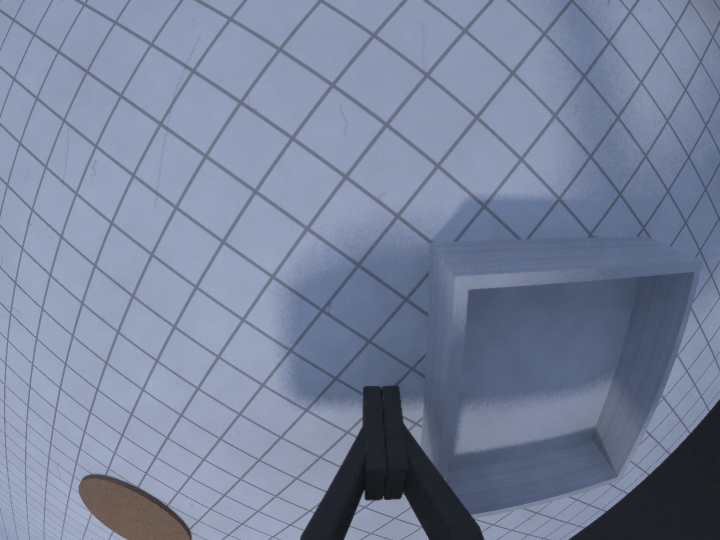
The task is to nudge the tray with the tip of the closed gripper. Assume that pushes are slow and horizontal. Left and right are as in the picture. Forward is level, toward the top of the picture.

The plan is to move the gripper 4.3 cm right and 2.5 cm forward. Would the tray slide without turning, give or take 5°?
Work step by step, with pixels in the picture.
The push goes from (379, 406) to (499, 346).
In the picture, it goes mostly right.
The center of mass is at (547, 381). Projected to the push's height, it's at (550, 385).
The push's line passes above the center of mass.
Pushing right, above the center of mass, turns it clockwise.
Answer: No.

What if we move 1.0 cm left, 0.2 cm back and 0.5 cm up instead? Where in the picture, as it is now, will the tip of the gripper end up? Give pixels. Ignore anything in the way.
(354, 419)
